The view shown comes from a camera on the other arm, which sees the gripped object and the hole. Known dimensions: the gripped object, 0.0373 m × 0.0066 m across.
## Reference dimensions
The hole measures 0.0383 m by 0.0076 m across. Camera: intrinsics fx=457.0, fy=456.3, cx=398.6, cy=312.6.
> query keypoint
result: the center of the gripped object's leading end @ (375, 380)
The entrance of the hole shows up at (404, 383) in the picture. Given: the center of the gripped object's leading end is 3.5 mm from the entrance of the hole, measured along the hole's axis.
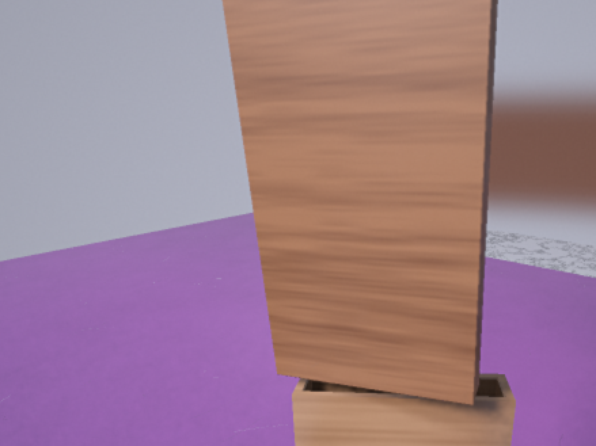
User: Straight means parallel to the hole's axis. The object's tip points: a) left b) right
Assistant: b
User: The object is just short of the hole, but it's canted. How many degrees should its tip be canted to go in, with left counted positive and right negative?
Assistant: +3°
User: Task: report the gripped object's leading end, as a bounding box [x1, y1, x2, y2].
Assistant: [277, 359, 479, 405]
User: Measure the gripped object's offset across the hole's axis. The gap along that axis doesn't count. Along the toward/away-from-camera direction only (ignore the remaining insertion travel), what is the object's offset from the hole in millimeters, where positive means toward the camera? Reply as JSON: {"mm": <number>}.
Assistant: {"mm": 5.2}
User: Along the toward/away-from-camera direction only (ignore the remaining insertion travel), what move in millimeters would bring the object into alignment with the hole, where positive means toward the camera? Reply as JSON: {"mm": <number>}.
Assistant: {"mm": -5.2}
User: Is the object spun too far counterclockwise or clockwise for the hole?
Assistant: Clockwise
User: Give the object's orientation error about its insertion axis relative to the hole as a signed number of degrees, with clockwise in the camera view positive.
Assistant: 17°
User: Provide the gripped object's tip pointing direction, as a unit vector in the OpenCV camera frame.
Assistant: [0.02, 0.92, 0.39]
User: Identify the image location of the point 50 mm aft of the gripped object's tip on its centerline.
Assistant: (359, 76)
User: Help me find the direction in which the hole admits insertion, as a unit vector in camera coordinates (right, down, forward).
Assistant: [-0.02, 0.94, 0.34]
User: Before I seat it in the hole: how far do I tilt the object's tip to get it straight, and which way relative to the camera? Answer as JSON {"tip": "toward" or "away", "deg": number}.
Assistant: {"tip": "toward", "deg": 3}
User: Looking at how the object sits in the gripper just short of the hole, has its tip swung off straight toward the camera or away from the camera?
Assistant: Its tip has swung 3° away from the camera.
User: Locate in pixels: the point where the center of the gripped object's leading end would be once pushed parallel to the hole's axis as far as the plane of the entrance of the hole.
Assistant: (374, 396)
